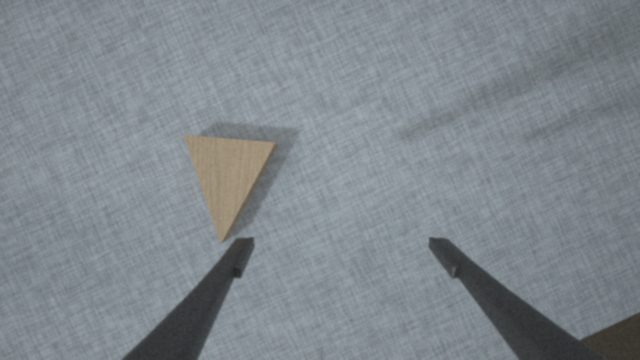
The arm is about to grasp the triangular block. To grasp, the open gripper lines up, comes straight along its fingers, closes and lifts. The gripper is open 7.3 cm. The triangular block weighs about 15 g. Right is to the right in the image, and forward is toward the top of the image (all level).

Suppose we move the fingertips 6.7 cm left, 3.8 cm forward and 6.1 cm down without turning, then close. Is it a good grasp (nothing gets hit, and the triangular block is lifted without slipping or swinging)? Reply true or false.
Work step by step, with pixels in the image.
Open fingertips: (168, 161) and (284, 161)
Their height above the table: 0.8 cm
Way in: clear.
The fingers overlap it by 0.7 cm from their tips.
Width at the pads: 4.5 cm
Once gripped, the pads press on it about 25° from head-on.
Weight: about 15 g
Center of mass: (229, 174)
The pads can hold that.
Answer: true
